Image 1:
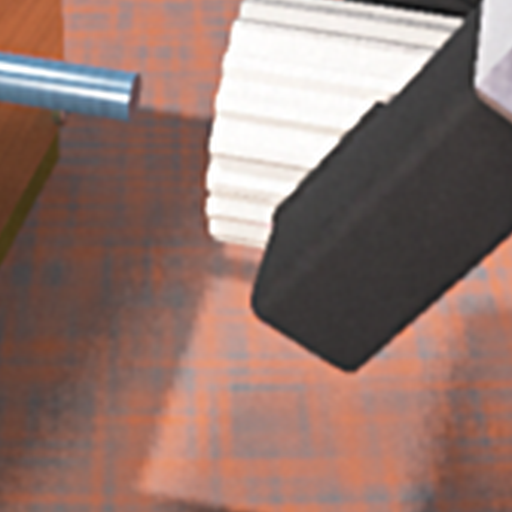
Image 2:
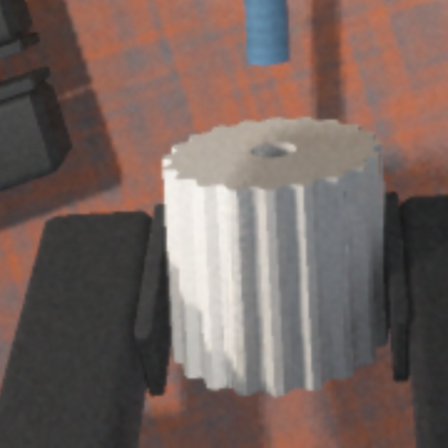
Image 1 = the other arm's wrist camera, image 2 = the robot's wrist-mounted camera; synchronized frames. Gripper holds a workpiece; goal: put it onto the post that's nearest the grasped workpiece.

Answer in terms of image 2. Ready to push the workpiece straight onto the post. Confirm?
Yes. It's lined up and straight, so push it straight on.
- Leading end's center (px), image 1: (236, 113)
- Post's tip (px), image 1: (134, 97)
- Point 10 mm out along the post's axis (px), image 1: (230, 112)
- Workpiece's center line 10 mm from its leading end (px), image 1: (334, 129)
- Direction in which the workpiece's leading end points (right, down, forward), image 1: [-0.97, -0.16, 0.16]
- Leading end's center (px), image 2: (273, 149)
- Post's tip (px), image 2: (268, 59)
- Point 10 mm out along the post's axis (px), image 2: (272, 144)
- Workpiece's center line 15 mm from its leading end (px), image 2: (279, 276)
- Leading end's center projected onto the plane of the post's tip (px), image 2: (268, 59)
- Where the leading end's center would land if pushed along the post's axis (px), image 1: (134, 97)
